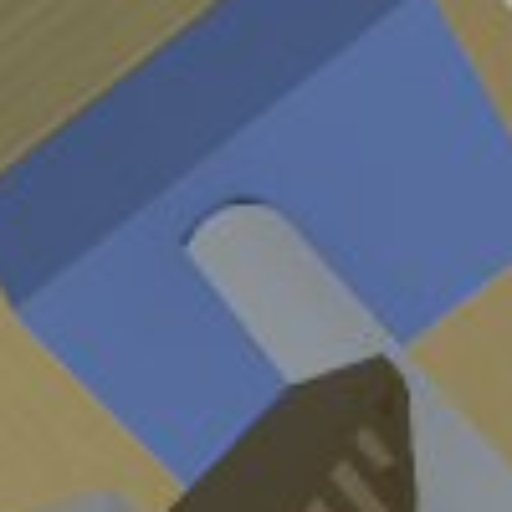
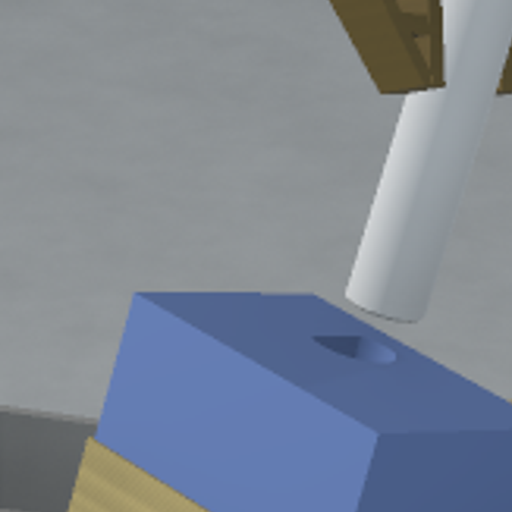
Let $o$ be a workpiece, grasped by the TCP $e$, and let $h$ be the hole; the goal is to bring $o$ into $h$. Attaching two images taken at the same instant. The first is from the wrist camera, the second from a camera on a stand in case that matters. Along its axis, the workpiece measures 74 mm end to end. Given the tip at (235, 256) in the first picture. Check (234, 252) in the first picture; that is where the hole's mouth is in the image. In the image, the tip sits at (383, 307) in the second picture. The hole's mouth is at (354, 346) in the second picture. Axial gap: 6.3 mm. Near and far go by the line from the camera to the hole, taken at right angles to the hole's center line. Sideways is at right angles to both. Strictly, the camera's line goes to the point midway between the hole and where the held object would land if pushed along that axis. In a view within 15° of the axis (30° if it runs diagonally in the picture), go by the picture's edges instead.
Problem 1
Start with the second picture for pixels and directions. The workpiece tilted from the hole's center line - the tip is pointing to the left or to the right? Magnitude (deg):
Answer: left, 1 degree
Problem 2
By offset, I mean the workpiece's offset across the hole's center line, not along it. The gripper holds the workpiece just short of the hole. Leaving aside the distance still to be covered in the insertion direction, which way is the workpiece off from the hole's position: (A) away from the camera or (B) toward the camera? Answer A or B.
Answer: A
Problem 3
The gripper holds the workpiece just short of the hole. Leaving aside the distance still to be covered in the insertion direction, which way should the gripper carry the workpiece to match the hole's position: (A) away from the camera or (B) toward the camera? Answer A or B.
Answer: B
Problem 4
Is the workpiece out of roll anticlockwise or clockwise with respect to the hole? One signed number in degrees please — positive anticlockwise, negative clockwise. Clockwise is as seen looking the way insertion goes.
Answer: 0
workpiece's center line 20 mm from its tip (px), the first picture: (316, 353)
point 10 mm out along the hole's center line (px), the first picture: (268, 297)
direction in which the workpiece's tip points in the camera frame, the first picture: [-0.42, -0.54, 0.72]
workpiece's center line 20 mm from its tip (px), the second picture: (421, 186)
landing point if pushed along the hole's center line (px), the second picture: (372, 345)
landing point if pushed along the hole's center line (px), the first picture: (214, 228)
